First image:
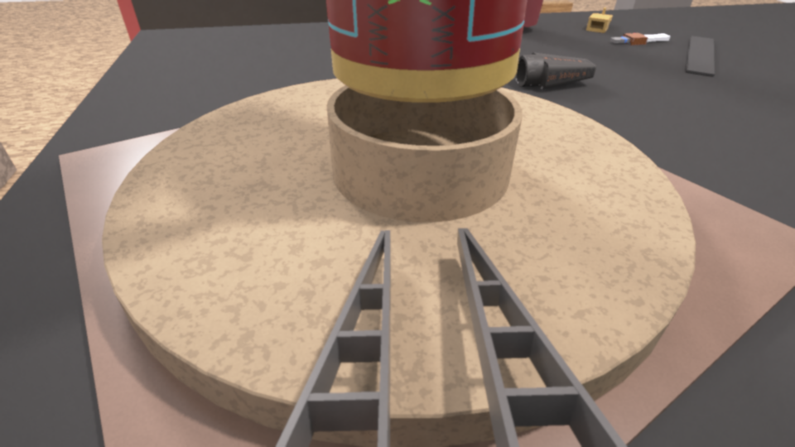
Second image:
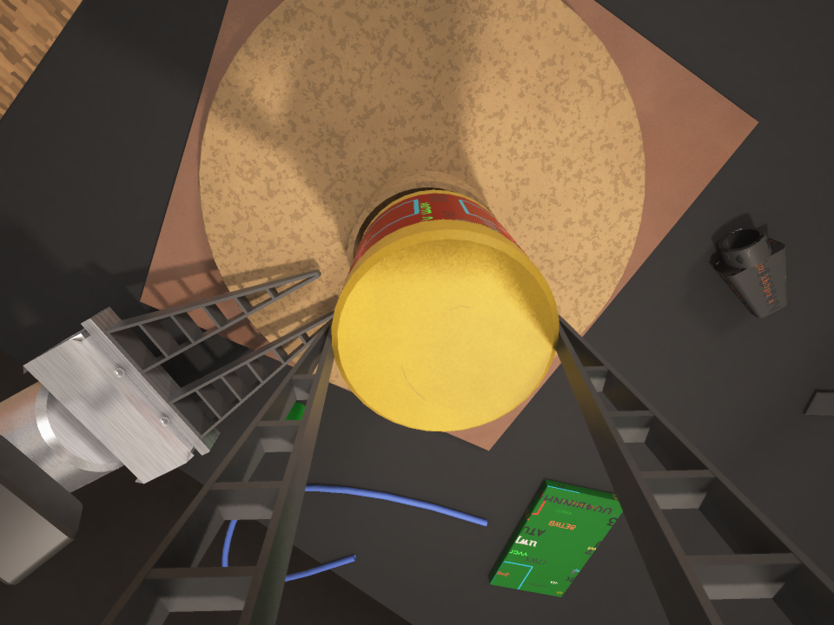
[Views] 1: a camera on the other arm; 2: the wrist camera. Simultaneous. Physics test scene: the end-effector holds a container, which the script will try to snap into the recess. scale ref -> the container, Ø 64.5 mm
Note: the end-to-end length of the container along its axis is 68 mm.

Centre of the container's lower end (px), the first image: [423, 71]
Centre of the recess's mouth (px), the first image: [423, 103]
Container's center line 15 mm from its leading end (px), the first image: [424, 26]
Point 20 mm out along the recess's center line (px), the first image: [426, 47]
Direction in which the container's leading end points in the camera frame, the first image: [0.01, 0.81, 0.59]
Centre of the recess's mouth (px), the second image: [426, 262]
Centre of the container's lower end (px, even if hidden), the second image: [433, 267]
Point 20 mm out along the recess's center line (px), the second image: [428, 279]
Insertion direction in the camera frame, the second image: [0.00, -0.44, 0.90]
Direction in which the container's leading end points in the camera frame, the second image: [-0.02, -0.41, 0.91]
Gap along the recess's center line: 11 mm
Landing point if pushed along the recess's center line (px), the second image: [432, 258]
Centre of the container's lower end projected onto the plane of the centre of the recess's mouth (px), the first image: [422, 100]
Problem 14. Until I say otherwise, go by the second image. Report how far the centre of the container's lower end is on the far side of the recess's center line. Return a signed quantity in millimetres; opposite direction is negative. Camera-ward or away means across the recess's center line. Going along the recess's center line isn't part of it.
-2
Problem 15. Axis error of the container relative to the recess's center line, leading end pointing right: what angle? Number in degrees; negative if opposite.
-1
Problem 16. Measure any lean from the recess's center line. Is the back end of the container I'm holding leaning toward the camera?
Yes.
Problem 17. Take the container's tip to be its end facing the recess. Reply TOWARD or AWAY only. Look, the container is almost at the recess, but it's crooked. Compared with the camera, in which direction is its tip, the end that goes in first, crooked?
AWAY
